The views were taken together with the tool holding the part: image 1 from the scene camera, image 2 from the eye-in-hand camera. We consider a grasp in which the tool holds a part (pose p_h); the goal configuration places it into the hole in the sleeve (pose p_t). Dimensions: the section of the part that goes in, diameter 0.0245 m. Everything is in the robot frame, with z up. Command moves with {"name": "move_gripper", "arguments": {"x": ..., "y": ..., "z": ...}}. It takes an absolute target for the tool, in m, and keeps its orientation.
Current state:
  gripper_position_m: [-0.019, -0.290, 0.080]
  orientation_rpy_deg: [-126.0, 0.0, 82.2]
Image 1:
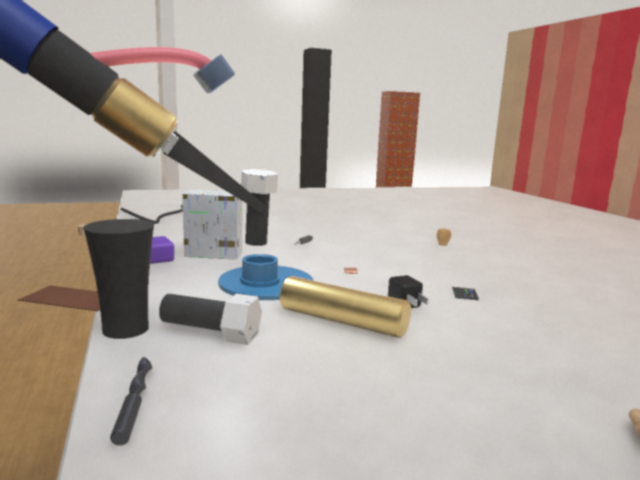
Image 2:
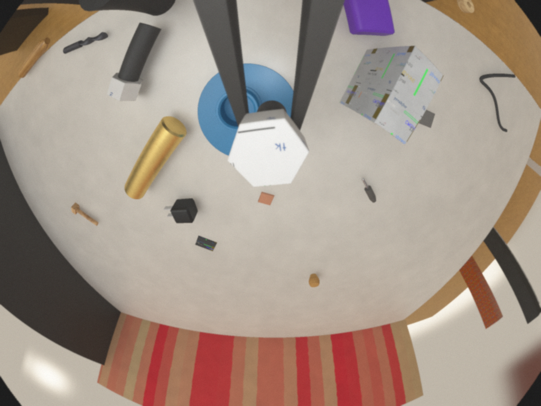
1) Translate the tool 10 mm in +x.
{"name": "move_gripper", "arguments": {"x": -0.009, "y": -0.290, "z": 0.080}}

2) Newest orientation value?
[-126.0, 0.0, 82.2]
